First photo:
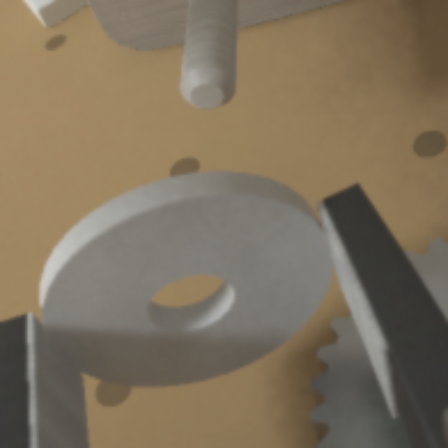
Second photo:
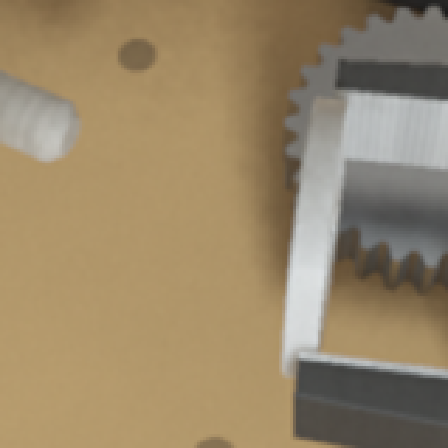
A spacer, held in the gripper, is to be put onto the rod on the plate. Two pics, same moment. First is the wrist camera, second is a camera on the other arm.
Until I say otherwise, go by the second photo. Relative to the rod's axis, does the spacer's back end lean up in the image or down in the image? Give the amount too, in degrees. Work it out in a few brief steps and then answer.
Leading end at x=300, y=237
10 mm back along its center line: x=371, y=245
If it were straight, that would be at x=365, y=265
The difference has a component of 21.0 px up in the image
At about 7.19 px/mm, that's 21.0 / 7.19 = 2.9 mm
Its back end leans asin(2.9 / 10) = 17° that way, so its leading end points down in the image
Final answer: Up, 17°
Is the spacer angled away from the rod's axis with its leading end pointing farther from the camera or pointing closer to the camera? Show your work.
If it were straight, the spacer would be seen about 81° from end-on
It's seen about 87° from end-on
Its back end leans 87 - 81 = 6° farther from the camera, so its leading end points closer to the camera
Final answer: Closer
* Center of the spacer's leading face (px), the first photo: x=184, y=279
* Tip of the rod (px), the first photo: x=207, y=96
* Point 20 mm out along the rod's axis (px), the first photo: x=198, y=187
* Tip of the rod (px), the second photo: x=70, y=137
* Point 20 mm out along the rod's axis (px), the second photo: x=192, y=190
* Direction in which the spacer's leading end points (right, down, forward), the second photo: [-0.99, -0.12, 0.09]
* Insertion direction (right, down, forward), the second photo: [-0.90, -0.40, 0.20]
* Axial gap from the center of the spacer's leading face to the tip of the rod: 37.0 mm
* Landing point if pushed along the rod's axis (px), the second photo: x=69, y=135
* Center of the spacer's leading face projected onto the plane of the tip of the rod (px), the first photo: x=205, y=94
